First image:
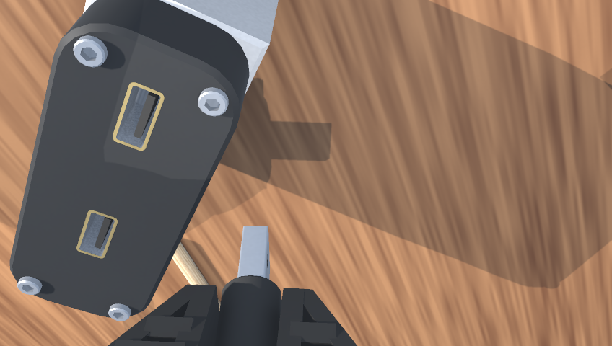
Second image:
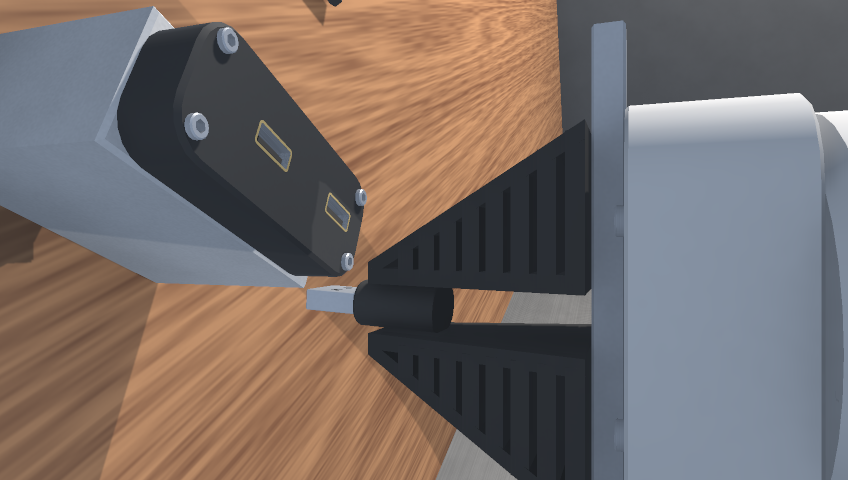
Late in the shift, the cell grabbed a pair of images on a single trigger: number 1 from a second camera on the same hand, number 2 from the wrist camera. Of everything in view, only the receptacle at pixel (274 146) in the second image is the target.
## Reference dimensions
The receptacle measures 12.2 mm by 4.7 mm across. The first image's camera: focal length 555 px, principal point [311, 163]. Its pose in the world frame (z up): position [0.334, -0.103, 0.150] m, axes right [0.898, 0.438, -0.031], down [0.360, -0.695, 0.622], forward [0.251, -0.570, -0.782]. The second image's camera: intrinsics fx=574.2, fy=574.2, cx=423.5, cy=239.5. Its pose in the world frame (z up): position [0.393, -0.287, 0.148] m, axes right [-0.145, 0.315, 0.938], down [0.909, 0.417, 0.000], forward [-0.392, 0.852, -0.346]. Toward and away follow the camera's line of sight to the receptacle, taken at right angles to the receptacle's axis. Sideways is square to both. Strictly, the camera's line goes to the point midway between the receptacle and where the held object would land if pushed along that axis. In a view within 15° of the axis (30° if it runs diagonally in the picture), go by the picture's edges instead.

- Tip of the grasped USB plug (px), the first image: [257, 247]
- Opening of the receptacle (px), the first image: [96, 235]
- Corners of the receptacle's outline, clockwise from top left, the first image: [91, 211], [115, 219], [101, 256], [79, 249]
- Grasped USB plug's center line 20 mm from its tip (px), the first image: [249, 343]
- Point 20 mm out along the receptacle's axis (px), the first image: [58, 317]
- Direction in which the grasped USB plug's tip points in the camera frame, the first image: [-0.01, -0.63, 0.78]
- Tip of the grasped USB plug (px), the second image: [320, 296]
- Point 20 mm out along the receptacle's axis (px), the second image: [354, 141]
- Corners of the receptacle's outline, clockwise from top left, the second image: [261, 121], [290, 152], [286, 170], [256, 140]
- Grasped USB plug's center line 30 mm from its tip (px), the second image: [443, 308]
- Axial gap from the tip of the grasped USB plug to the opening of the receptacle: 7.8 mm
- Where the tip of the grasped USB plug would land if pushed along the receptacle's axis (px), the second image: [290, 295]
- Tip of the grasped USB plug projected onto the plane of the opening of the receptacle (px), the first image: [261, 218]
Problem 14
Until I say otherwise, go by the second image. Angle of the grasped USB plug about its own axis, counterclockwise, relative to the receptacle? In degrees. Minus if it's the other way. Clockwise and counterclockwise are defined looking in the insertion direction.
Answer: +25
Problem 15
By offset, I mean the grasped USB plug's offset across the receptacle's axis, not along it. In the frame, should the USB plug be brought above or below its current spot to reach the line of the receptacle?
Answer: Above
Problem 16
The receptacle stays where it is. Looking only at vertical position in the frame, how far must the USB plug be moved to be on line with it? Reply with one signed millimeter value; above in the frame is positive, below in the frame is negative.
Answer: +34.1 mm
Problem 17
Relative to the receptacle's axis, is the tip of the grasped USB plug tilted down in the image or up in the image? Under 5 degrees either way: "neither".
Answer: neither
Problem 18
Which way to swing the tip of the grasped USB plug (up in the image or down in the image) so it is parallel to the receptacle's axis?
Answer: Down
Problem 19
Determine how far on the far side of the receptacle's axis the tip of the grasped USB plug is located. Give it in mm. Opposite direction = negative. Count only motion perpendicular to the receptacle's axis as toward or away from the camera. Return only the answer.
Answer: +5.4
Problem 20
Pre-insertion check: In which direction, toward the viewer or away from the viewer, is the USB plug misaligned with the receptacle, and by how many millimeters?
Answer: Away from the viewer, 5.4 mm
